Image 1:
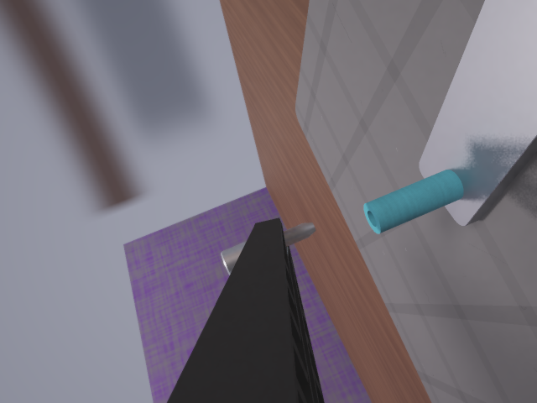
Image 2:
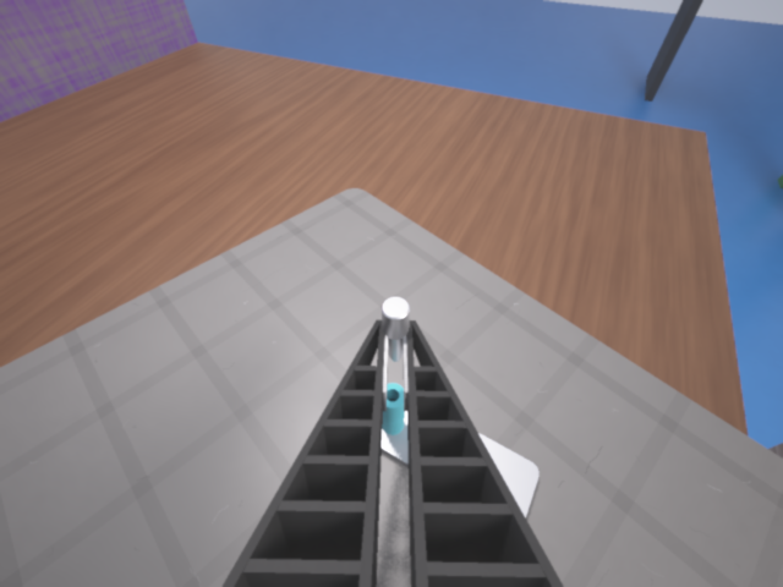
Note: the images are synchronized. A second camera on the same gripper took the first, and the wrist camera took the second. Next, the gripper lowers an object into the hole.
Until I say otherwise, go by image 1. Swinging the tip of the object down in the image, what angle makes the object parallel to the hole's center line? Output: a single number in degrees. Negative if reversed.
1

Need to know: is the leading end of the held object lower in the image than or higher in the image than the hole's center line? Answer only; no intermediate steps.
higher

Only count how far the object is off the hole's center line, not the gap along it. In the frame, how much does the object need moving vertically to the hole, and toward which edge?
4.8 mm, toward the bottom edge

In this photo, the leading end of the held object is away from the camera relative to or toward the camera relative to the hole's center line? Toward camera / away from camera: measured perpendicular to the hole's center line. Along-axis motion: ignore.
away

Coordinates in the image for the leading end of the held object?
(313, 226)

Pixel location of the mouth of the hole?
(371, 218)

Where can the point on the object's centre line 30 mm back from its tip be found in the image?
(228, 263)

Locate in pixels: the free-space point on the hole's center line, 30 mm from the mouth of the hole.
(284, 255)

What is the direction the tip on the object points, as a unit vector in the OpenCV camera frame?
[0.92, -0.38, 0.09]

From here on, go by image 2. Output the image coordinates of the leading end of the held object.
(395, 358)

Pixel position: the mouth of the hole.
(392, 395)

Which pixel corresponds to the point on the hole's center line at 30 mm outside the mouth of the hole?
(392, 355)

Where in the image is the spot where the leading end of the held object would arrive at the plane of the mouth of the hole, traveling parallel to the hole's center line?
(395, 380)

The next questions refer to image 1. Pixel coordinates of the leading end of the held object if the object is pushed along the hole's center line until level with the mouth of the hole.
(362, 206)
